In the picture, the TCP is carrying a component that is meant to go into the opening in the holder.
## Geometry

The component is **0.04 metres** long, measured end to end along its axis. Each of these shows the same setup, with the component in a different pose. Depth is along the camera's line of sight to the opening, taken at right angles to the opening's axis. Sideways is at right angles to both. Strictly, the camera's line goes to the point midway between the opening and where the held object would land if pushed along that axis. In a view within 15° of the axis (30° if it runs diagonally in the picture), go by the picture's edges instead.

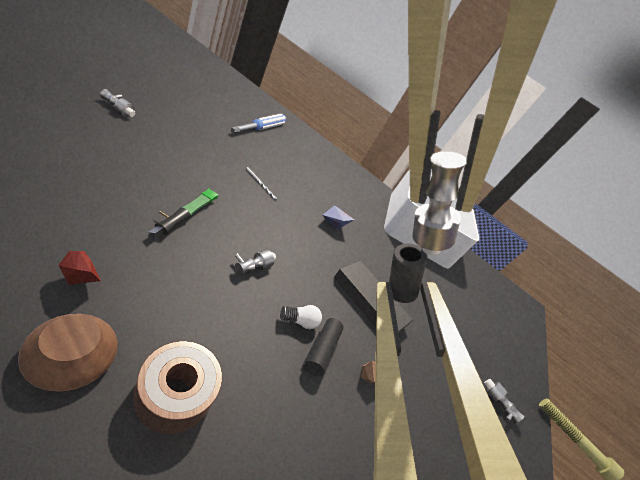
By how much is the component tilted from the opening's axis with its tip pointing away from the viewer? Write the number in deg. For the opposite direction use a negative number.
0
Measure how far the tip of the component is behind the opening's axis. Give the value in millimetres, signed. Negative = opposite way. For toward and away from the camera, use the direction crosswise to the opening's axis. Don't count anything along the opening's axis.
5
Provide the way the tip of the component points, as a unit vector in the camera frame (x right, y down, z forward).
[0.07, 0.76, 0.65]

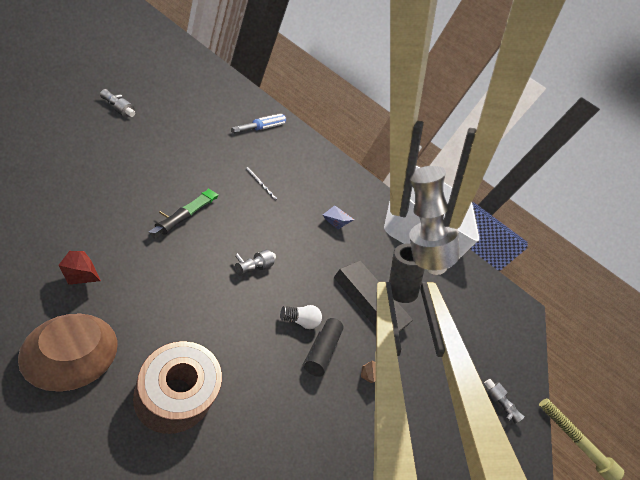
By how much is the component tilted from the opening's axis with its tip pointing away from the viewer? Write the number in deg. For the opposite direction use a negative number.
-1
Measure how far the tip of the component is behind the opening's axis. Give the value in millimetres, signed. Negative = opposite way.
-6
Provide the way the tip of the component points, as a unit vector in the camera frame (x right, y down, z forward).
[0.27, 0.79, 0.55]

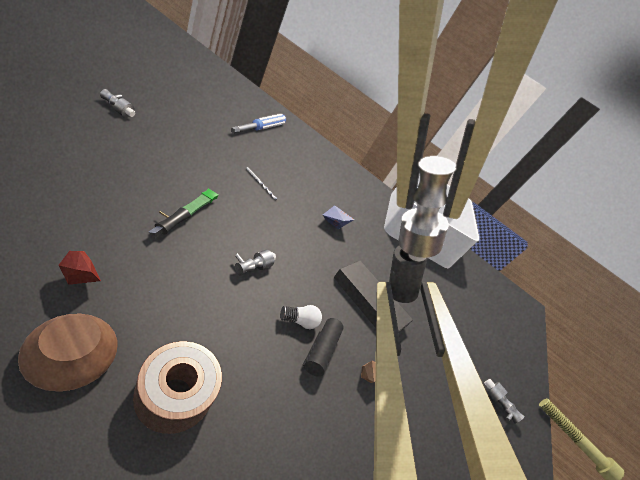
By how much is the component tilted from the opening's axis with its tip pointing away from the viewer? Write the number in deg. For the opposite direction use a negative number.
0
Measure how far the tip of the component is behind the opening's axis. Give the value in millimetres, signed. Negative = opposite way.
-1
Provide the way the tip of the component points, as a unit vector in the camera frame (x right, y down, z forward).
[0.03, 0.75, 0.66]

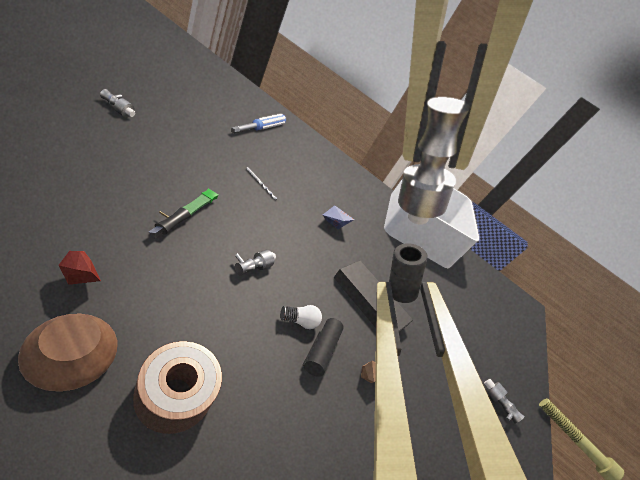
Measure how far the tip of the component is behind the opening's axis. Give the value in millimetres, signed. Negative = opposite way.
-4
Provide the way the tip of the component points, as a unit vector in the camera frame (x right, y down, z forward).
[-0.02, 0.74, 0.67]

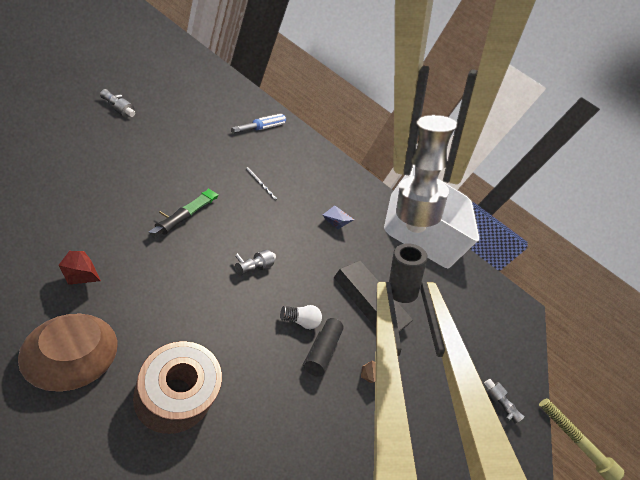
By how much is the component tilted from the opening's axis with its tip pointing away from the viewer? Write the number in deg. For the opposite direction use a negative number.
0
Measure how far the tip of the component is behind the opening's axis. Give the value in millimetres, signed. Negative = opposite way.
0
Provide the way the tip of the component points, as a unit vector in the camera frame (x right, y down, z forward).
[0.03, 0.75, 0.66]

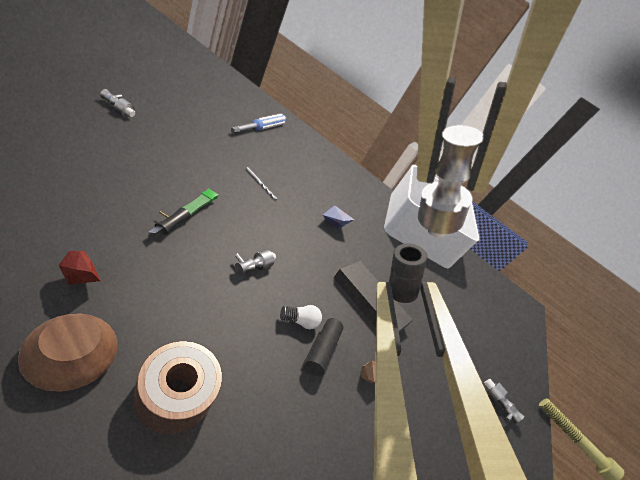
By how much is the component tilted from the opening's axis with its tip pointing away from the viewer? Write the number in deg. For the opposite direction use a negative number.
5
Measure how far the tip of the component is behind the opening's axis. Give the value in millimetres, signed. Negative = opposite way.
3
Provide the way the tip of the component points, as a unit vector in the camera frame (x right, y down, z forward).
[0.06, 0.68, 0.73]

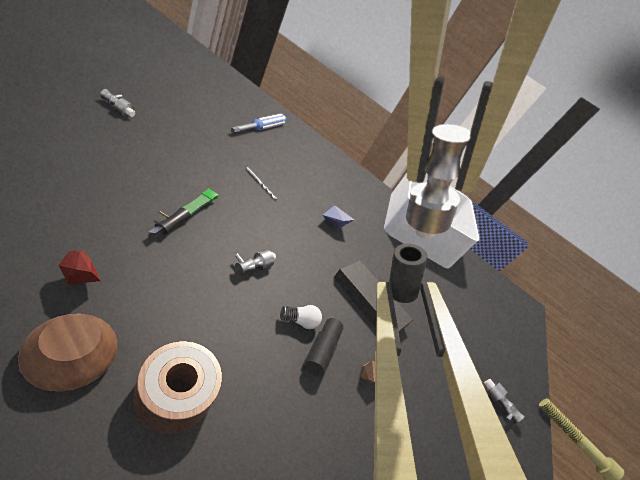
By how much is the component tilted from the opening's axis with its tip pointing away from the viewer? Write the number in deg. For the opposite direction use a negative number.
1
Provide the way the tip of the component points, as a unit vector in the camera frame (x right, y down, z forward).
[0.00, 0.73, 0.69]

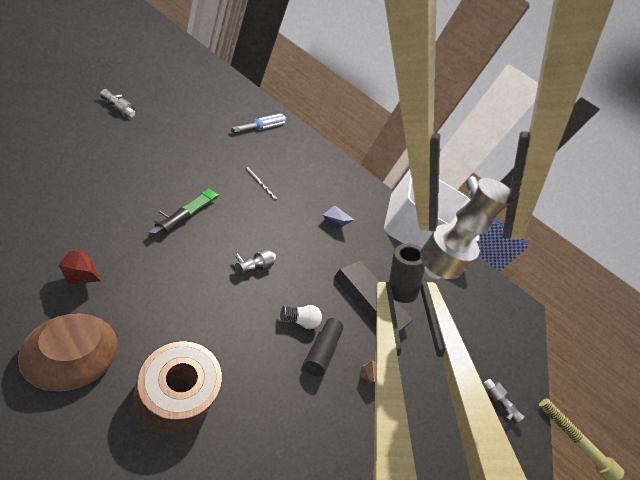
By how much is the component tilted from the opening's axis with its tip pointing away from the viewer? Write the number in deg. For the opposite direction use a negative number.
0
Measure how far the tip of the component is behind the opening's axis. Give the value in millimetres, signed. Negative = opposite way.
-8
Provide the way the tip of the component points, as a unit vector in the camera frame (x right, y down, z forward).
[-0.23, 0.65, 0.72]
